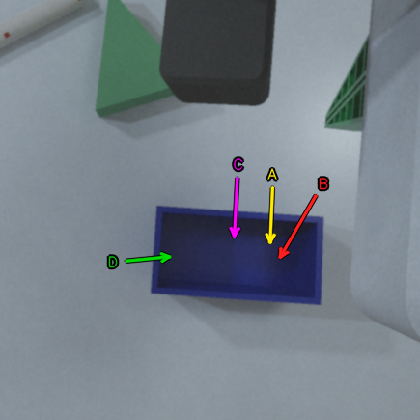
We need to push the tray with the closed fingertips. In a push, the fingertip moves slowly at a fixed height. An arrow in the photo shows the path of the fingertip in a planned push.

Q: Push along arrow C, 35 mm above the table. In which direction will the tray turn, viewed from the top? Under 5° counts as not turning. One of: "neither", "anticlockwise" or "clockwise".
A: neither
